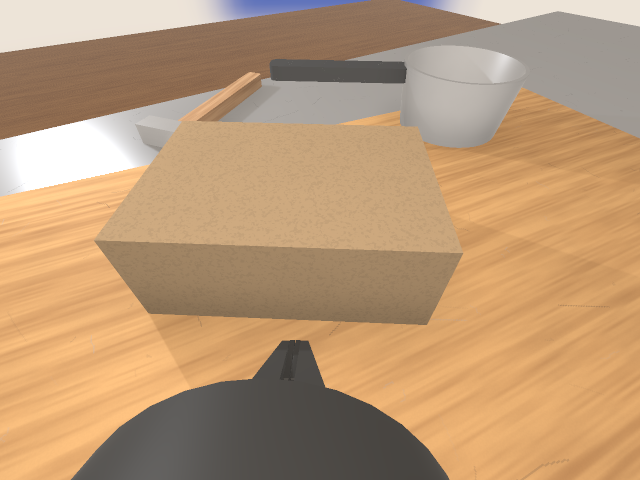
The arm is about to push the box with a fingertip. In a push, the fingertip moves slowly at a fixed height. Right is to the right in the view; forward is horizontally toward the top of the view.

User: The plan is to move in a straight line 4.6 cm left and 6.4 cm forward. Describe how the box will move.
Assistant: It slides, and turns clockwise by about 20° (seen from above).
